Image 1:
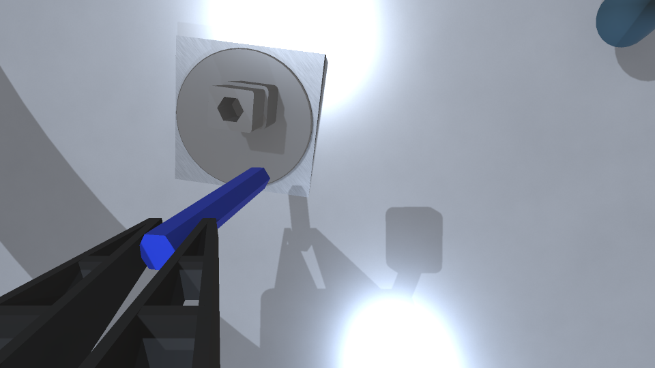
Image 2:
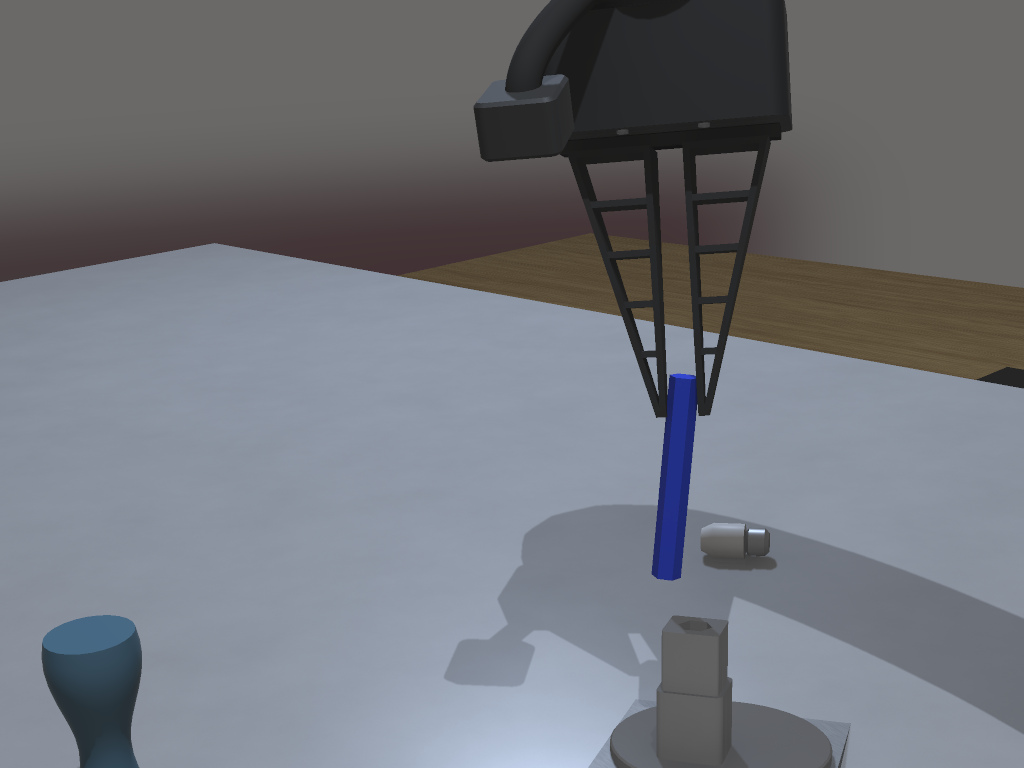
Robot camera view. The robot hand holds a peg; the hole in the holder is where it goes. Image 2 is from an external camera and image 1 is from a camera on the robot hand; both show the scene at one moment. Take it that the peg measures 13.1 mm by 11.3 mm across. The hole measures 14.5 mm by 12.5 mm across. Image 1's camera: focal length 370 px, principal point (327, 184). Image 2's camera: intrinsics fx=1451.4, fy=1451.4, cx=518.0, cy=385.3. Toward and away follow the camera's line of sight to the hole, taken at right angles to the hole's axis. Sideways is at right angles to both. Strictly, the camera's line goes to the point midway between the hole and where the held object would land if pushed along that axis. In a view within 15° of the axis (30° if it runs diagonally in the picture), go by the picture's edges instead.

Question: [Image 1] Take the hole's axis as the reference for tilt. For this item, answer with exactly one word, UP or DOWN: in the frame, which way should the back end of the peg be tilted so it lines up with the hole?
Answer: DOWN
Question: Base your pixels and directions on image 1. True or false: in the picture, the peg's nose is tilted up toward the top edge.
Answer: False
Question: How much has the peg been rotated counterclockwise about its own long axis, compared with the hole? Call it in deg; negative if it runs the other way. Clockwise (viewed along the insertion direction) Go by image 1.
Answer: 7
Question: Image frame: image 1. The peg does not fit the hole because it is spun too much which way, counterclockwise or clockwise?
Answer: counterclockwise
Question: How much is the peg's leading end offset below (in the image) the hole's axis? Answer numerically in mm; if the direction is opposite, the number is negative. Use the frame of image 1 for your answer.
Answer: 37.9
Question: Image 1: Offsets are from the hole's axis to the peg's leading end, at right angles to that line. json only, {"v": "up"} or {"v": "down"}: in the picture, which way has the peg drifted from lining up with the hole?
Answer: {"v": "down"}
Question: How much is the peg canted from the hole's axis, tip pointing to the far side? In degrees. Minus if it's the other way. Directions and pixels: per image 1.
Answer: -4
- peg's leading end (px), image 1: (258, 177)
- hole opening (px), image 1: (230, 109)
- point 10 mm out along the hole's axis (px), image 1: (224, 111)
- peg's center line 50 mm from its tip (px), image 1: (216, 208)
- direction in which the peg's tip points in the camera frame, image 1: [0.15, -0.26, 0.95]
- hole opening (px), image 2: (695, 625)
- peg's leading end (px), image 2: (666, 576)
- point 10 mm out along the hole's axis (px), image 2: (695, 602)
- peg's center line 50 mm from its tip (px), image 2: (676, 466)
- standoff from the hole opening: 10.6 mm
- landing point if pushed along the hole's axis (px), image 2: (666, 599)
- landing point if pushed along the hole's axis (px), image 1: (263, 172)
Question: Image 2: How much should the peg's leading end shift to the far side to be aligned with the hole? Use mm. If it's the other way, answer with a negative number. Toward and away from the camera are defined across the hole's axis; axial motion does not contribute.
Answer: -35.9
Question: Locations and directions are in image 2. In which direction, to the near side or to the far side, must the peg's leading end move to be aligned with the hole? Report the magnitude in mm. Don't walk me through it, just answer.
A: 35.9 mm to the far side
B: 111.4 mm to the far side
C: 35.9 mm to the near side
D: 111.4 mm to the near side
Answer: C
